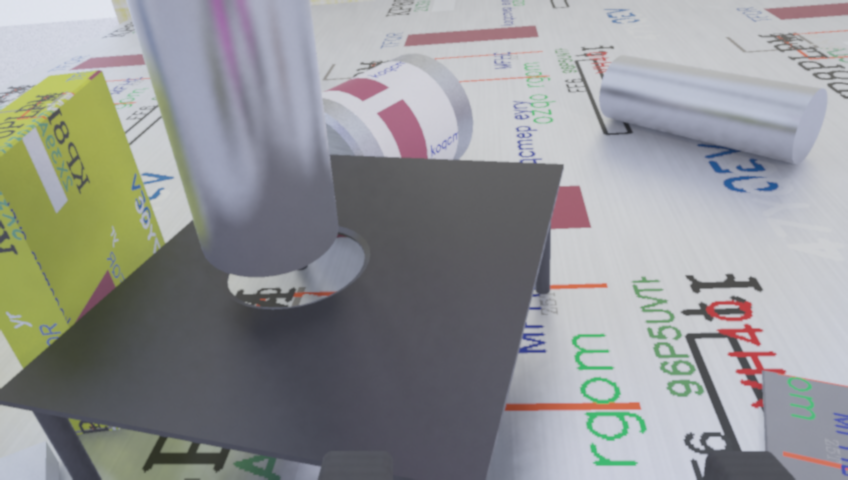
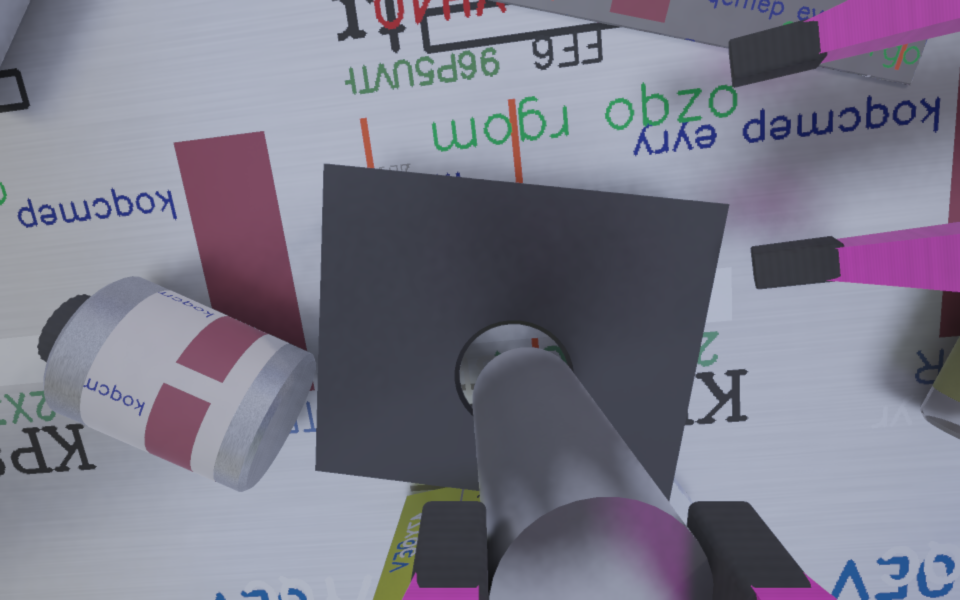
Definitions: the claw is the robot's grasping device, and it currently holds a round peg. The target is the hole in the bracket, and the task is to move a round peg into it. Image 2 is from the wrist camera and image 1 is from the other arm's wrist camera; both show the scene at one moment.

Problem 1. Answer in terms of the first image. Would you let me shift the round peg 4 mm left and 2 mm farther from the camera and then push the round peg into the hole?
Not yet. That move goes the wrong way. Tilt the round peg's rear end 2 degrees left and 8 degrees farther from the camera, pivoting on its tip. Shift the round peg 4 mm right and 2 mm farther from the camera. Then slide it straight in.
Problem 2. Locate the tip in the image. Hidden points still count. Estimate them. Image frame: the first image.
(271, 232)
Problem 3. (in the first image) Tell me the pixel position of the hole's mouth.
(296, 262)
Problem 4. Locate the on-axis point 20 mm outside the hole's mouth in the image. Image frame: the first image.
(279, 192)
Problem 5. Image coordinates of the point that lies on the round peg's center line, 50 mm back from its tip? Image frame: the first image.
(227, 24)
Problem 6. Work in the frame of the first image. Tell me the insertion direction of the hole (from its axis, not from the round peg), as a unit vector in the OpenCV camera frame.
[0.09, 0.85, 0.53]
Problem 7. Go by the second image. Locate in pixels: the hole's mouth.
(513, 377)
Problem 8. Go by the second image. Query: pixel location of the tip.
(526, 399)
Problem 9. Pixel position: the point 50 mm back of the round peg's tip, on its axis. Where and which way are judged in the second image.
(553, 473)
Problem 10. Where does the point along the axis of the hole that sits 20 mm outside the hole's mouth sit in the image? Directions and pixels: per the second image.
(513, 403)
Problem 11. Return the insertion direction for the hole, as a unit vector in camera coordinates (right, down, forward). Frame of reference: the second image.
[0.07, -0.25, 0.97]
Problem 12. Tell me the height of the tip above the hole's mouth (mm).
11 mm
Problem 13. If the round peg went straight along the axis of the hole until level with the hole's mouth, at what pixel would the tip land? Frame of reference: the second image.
(525, 385)
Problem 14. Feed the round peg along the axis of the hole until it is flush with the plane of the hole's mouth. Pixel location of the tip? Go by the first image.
(281, 270)
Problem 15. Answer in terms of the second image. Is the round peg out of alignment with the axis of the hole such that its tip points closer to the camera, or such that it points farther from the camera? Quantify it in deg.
farther, 6 degrees
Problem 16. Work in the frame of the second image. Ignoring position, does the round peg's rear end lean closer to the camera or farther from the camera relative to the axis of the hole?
closer
